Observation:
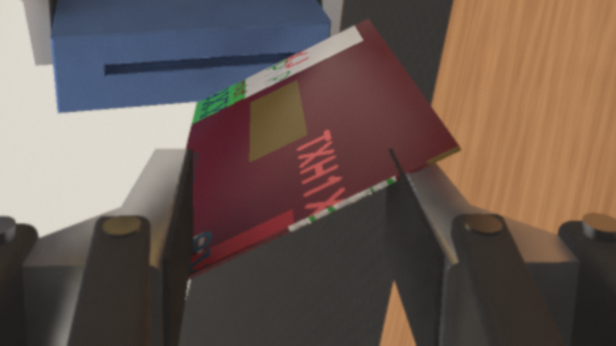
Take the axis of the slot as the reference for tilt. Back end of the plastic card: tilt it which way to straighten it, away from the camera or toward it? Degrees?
Away from the camera, 14°
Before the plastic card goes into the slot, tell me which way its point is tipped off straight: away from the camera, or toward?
Away
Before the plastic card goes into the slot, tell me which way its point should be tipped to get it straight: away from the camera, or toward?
Toward
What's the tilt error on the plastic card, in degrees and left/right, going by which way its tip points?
7° right
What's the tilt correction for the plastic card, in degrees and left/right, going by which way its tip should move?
7° left
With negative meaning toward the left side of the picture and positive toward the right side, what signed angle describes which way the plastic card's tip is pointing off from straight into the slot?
+7°
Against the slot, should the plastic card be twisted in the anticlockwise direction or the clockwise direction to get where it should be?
clockwise
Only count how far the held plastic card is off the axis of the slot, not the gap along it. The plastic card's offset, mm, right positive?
19.9 mm
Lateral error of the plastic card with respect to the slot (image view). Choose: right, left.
Right
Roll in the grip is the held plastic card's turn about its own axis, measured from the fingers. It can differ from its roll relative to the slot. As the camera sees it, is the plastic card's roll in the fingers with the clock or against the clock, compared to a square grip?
against the clock
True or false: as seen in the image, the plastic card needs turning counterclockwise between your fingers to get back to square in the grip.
False
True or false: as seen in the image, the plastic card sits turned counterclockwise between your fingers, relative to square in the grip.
True
